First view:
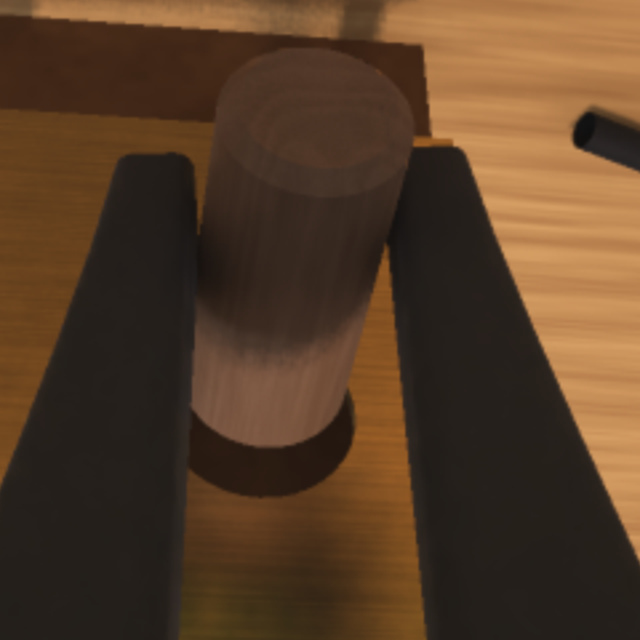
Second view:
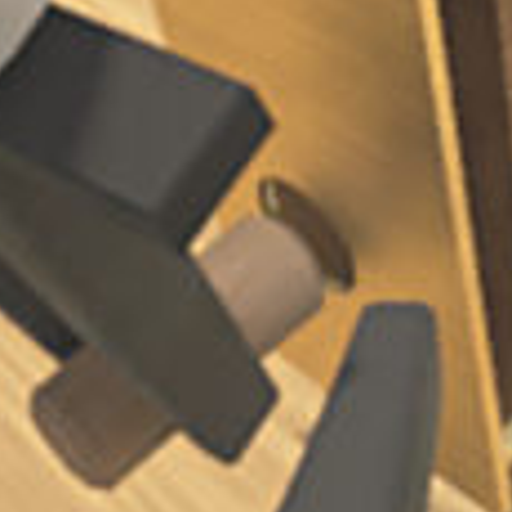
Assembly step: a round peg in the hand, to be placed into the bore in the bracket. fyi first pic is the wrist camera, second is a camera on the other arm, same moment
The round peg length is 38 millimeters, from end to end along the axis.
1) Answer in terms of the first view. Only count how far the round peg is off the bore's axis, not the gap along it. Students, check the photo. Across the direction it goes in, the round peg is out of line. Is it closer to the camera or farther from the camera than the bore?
Farther
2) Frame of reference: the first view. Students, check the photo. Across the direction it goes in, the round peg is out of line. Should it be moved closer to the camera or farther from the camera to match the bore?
Closer
